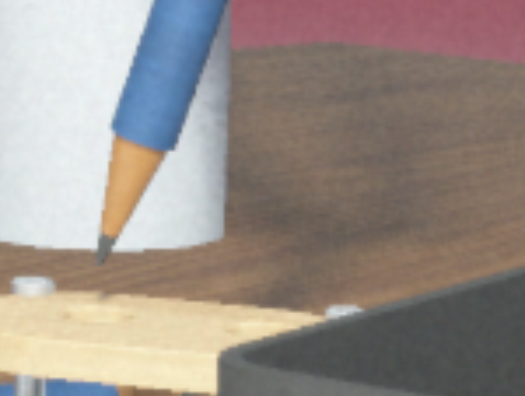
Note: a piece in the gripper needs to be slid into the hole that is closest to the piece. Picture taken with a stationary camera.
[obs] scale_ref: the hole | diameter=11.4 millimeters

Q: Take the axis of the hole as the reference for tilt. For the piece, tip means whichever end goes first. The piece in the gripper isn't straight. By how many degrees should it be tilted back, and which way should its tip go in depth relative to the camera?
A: 6°, tip toward the camera
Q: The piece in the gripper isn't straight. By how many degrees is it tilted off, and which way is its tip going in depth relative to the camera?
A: 6°, tip away from the camera
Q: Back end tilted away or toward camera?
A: toward
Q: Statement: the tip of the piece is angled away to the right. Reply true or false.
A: false
